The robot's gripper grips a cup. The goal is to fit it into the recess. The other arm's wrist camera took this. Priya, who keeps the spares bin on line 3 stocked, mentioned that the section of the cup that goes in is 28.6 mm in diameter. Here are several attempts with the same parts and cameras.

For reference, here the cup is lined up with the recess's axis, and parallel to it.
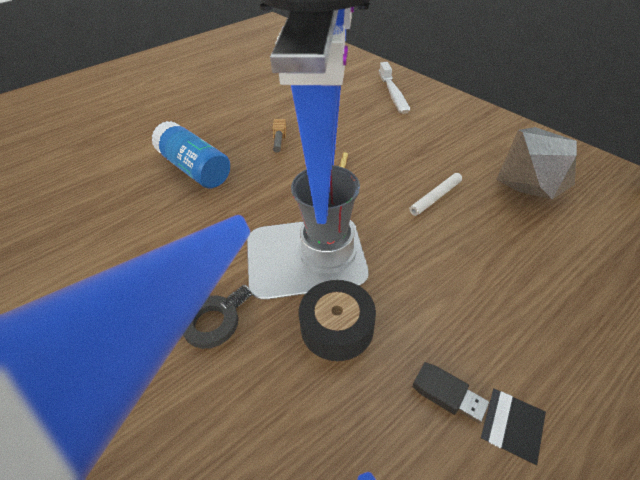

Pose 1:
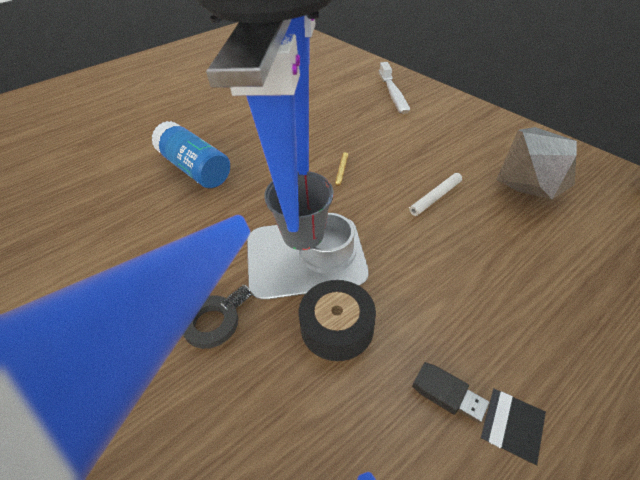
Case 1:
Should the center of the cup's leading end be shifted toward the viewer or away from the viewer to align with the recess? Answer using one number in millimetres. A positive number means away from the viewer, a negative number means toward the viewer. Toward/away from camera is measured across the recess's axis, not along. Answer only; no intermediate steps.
2.3
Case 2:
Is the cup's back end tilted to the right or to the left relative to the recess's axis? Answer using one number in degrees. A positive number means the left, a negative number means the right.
0
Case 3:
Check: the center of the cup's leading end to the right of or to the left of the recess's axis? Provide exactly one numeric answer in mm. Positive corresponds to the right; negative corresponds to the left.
-16.5
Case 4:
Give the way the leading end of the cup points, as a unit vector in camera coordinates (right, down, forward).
[0.04, 0.66, 0.75]
